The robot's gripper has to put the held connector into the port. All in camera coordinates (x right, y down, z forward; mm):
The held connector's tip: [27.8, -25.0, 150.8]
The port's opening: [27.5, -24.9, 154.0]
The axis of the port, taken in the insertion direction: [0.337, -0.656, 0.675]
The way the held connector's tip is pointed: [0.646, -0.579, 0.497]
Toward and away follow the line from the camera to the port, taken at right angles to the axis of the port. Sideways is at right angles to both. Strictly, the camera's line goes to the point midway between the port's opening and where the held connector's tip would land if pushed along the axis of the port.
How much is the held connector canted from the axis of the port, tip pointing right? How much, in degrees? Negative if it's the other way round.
+19.4

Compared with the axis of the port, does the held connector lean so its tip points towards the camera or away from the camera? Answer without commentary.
towards

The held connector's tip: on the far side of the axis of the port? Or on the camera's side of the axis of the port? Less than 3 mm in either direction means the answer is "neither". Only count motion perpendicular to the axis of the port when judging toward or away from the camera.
neither

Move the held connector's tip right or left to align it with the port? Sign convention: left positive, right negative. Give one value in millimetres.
+0.6
